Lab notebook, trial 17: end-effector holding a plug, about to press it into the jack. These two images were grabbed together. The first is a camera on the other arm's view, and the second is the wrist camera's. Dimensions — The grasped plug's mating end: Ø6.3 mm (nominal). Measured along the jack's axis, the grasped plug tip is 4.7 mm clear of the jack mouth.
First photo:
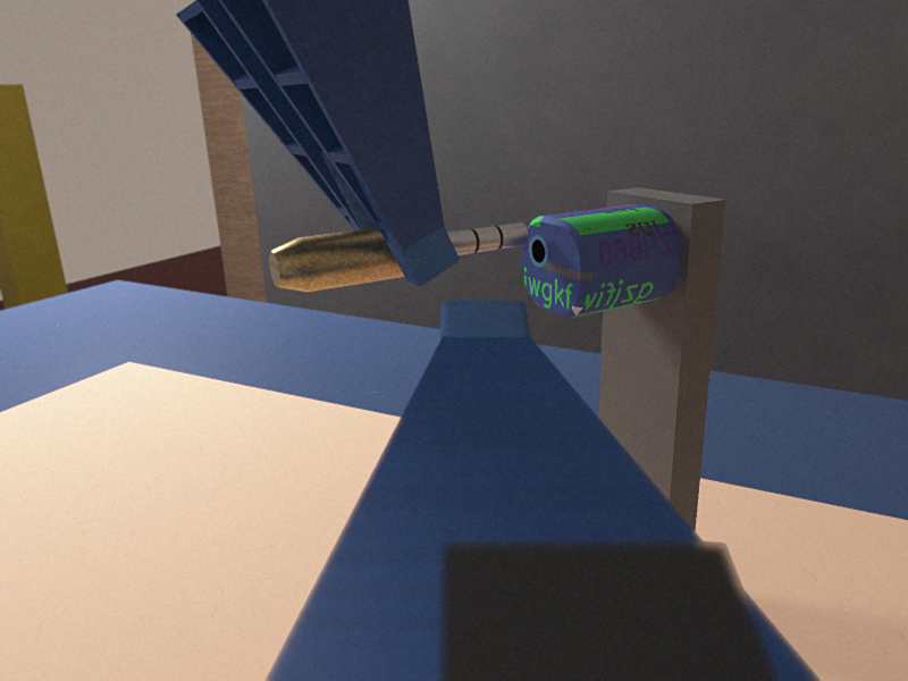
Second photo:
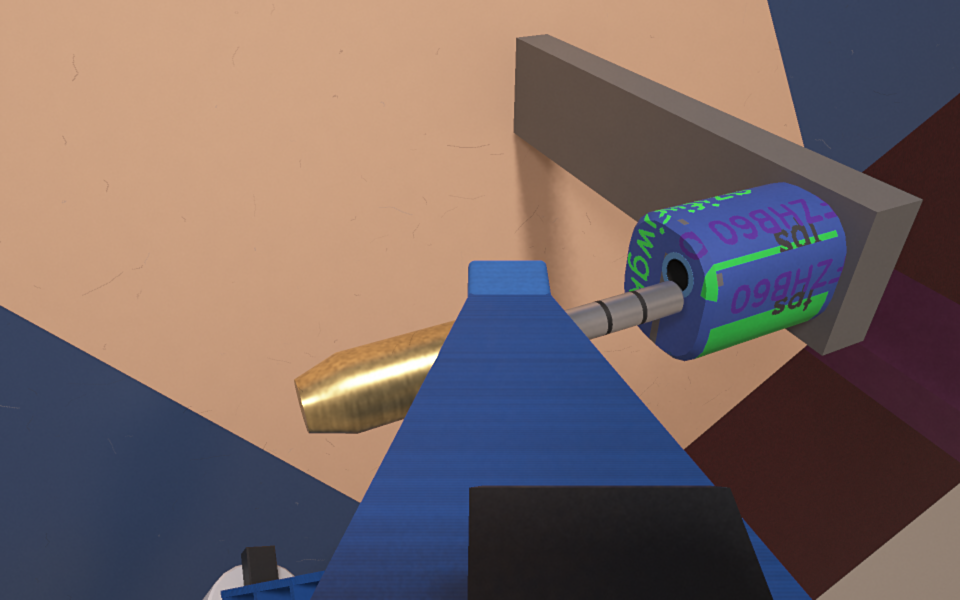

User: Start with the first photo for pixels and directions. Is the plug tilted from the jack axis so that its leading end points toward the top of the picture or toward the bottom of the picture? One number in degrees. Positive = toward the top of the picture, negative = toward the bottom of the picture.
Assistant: 0
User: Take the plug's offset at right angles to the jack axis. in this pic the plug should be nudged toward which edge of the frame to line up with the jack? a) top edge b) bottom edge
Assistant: b
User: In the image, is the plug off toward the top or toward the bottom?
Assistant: Top
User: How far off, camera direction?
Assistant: 1 mm too close to the camera.
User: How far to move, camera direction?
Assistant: 1 mm away from the camera.
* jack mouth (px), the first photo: [538, 251]
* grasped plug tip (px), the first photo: [524, 233]
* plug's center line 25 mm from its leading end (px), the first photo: [445, 244]
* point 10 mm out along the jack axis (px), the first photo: [508, 255]
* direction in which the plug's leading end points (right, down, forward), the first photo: [0.88, -0.18, 0.44]
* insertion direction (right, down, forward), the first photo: [0.88, -0.18, 0.44]
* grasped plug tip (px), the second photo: [676, 295]
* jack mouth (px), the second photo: [677, 275]
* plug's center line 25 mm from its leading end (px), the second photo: [561, 329]
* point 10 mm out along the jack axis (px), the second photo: [635, 286]
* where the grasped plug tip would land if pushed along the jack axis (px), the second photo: [696, 290]
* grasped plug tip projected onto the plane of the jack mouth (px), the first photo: [538, 231]
